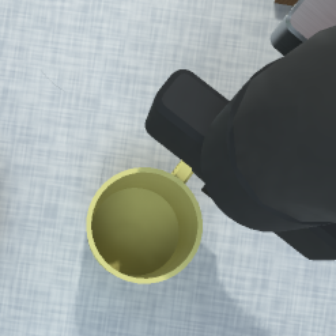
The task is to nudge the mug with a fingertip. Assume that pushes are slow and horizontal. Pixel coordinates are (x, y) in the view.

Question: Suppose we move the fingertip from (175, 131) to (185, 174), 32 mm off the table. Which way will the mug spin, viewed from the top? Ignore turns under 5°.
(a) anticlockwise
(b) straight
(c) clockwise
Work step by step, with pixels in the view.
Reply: In the view, it goes mostly down.
The center of mass is at (143, 223).
The push's line passes right of the center of mass.
Pushing down, right of the center of mass, turns it clockwise.
Answer: c
